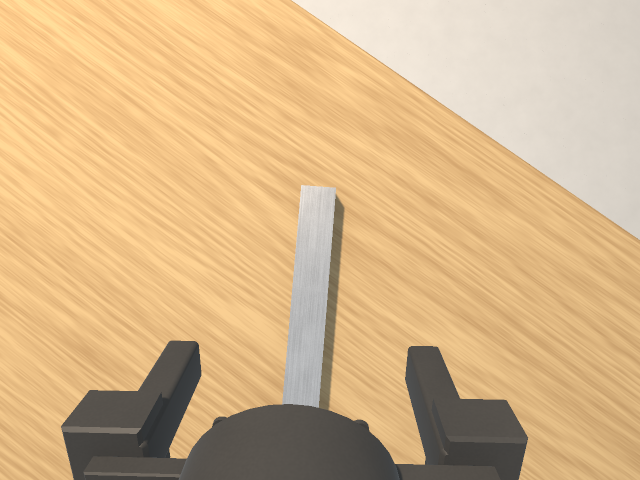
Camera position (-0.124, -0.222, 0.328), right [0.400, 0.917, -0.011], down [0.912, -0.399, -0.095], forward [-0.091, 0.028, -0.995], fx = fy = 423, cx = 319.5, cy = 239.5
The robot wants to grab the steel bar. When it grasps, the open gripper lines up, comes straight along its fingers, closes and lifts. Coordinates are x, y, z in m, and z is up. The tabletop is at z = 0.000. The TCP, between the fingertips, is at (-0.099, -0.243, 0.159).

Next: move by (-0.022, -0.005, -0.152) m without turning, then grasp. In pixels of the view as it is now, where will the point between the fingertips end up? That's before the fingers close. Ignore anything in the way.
(296, 297)

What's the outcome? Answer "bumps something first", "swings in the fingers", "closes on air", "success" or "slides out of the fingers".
success

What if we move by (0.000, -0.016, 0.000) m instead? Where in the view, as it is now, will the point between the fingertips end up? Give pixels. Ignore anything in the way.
(265, 377)

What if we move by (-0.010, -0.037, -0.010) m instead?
(212, 369)

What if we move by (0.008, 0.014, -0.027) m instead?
(342, 353)

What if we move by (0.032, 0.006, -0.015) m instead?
(348, 418)

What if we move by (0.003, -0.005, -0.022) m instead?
(297, 361)

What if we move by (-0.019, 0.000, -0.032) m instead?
(290, 309)

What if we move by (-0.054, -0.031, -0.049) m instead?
(211, 269)

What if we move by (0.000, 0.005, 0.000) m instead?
(314, 355)
